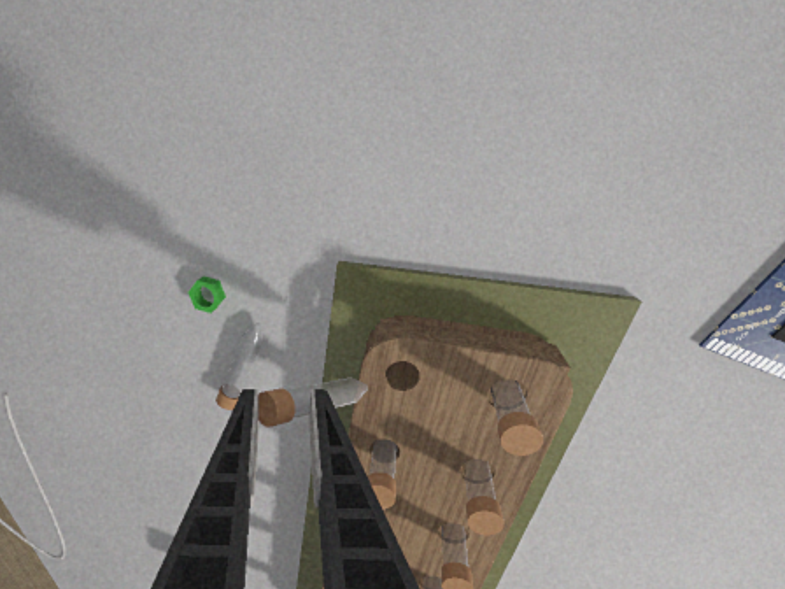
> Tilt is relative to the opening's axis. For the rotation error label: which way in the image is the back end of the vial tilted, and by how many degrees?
Left, 35°
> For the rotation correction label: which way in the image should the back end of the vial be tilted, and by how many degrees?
Right, 35°
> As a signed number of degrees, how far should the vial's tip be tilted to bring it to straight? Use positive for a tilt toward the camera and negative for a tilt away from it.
+13°
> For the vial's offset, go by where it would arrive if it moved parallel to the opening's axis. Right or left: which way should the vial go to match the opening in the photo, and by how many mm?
Right, 11.6 mm
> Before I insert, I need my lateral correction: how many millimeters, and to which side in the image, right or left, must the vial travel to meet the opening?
11.6 mm, right
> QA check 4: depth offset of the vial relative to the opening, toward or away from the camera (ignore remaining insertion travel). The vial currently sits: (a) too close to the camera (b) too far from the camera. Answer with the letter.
b
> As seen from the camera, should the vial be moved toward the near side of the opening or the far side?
near
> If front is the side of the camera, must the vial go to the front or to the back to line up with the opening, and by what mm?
To the front, 4.7 mm.
